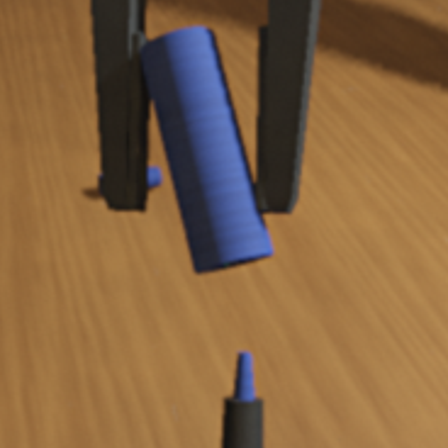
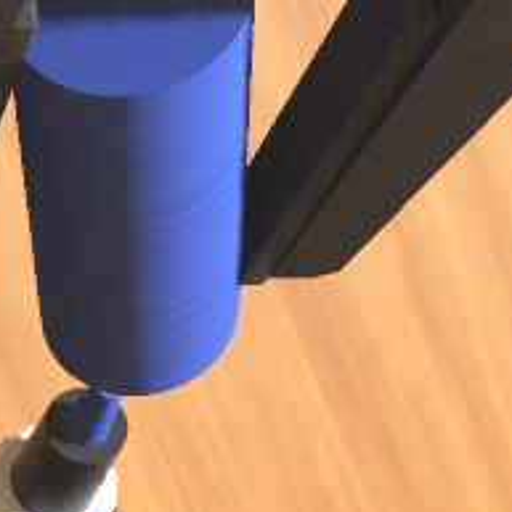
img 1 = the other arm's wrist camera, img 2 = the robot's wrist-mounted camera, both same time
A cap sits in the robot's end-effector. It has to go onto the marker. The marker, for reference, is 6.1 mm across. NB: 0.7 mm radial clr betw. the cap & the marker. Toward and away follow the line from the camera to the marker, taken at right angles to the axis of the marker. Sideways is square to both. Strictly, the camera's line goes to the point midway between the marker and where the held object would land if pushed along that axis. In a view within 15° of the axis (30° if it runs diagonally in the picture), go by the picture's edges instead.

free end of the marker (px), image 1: (244, 352)
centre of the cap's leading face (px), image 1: (234, 265)
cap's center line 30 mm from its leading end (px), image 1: (181, 60)
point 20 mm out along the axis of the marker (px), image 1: (246, 205)
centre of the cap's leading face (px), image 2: (139, 310)
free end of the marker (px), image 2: (110, 385)
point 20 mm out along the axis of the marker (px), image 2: (204, 227)
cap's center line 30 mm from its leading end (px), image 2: (128, 20)
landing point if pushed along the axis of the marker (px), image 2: (88, 397)
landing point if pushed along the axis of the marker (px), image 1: (232, 352)

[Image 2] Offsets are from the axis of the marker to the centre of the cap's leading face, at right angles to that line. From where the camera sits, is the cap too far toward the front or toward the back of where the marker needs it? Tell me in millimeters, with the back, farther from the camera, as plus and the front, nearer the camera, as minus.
-1.5 mm

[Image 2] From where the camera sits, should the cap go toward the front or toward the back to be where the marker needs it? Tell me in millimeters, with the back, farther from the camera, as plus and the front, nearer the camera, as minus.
+1.5 mm

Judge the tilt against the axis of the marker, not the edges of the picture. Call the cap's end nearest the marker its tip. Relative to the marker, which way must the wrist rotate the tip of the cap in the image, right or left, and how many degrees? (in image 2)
Left, 14 degrees

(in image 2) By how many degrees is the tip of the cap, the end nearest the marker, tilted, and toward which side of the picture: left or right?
14° to the right

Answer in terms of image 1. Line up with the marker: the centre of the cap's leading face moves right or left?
right

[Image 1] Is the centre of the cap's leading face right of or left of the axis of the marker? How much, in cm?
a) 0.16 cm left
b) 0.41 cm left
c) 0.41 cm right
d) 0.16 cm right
a

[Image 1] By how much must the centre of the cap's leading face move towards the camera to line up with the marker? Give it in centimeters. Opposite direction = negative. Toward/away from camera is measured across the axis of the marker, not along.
-0.05

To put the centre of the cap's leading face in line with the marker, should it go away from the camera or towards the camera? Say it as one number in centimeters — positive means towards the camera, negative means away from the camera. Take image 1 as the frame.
-0.05
